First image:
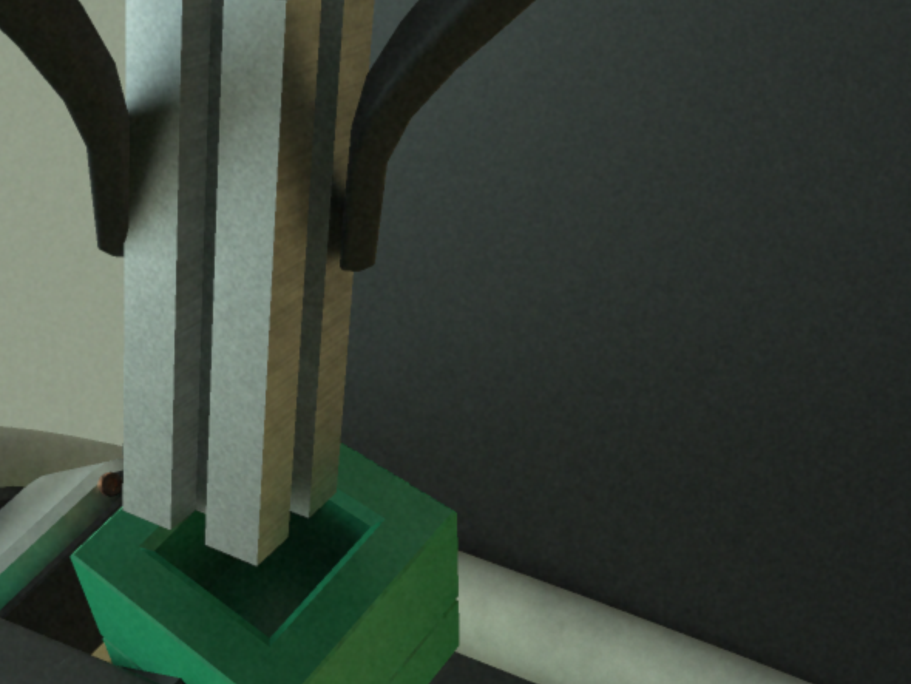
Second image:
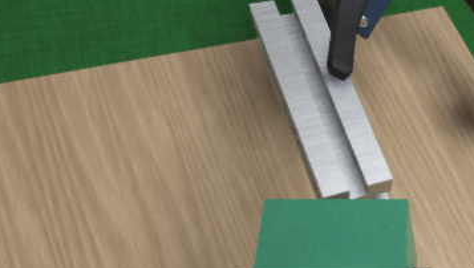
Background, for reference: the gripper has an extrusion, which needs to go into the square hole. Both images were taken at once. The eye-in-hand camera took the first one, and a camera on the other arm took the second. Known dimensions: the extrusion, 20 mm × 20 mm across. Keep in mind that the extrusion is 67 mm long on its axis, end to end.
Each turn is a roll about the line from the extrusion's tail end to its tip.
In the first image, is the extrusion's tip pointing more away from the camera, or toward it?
away

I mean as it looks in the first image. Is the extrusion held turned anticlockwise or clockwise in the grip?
clockwise
